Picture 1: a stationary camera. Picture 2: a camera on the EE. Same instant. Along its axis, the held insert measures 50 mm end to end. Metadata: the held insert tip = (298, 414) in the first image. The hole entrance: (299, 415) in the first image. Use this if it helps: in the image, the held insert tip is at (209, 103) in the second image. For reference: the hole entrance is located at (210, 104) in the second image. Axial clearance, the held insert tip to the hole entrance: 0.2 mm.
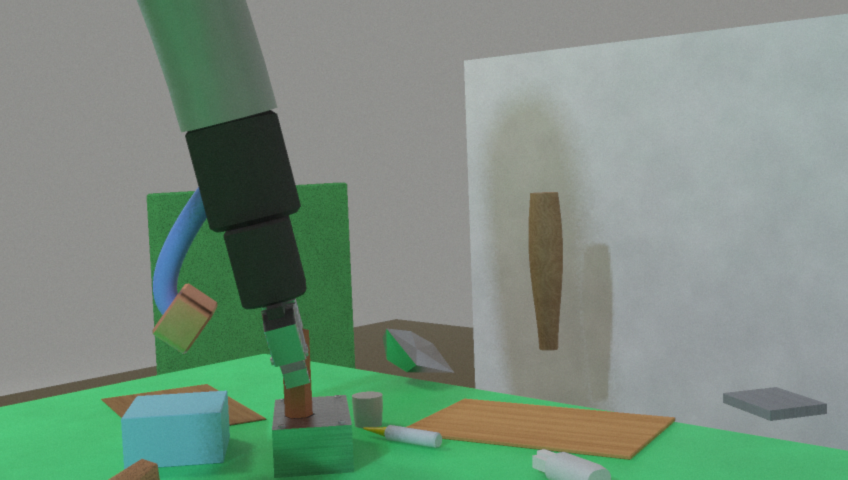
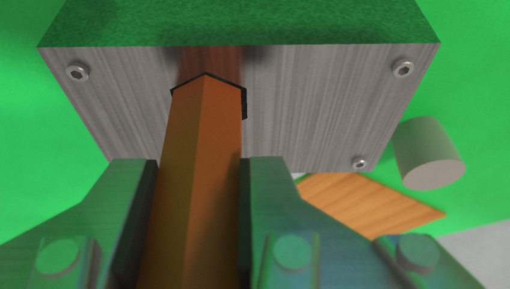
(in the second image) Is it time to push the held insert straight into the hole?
Yes. It's lined up and straight, so push it straight in.
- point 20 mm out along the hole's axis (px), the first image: (298, 381)
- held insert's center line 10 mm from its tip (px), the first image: (298, 398)
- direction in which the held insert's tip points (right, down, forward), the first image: [0.04, 1.00, 0.08]
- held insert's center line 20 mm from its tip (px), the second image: (202, 181)
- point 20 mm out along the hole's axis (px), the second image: (203, 181)
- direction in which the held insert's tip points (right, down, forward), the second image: [-0.02, -0.79, 0.61]
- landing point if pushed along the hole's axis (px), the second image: (209, 103)
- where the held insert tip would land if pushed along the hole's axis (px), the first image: (298, 415)
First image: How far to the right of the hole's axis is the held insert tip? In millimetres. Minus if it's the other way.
-1
